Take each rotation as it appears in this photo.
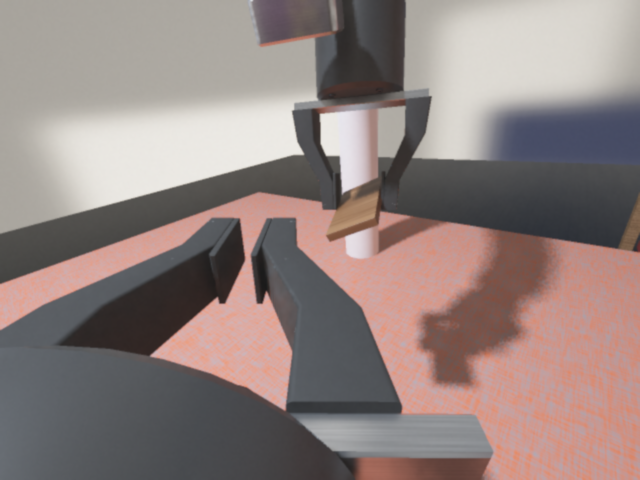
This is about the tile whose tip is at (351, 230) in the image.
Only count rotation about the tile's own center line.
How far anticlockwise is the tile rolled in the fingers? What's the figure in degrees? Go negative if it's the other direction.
22

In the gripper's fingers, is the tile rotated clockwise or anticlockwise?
anticlockwise
